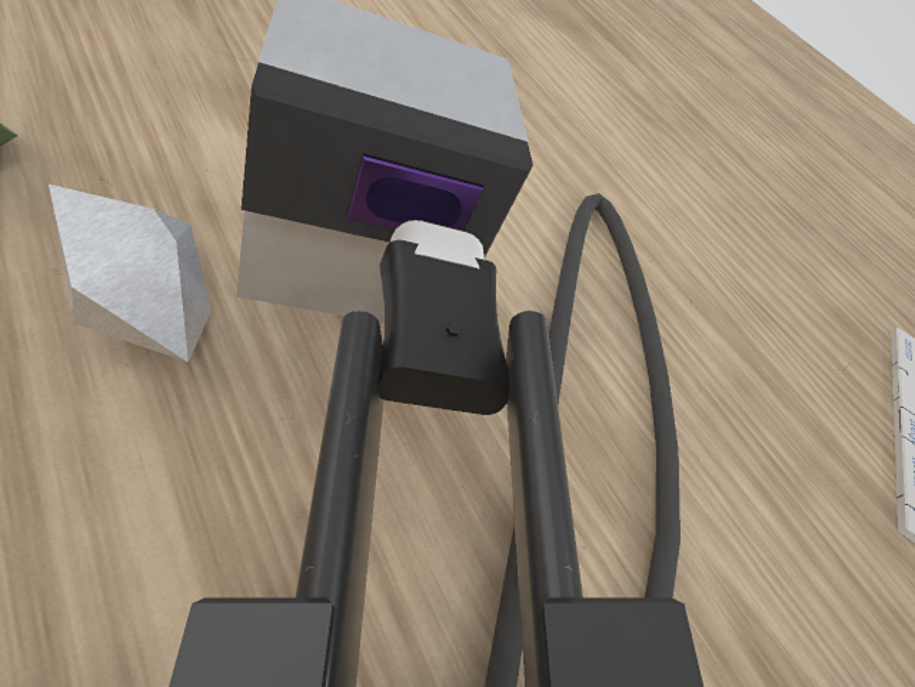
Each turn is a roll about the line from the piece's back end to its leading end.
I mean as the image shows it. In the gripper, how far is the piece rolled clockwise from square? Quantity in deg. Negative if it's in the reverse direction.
21
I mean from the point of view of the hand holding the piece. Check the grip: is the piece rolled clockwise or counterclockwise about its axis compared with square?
clockwise
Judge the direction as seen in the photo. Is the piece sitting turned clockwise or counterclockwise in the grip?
clockwise
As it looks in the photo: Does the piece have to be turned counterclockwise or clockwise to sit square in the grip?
counterclockwise
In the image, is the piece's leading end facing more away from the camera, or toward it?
away
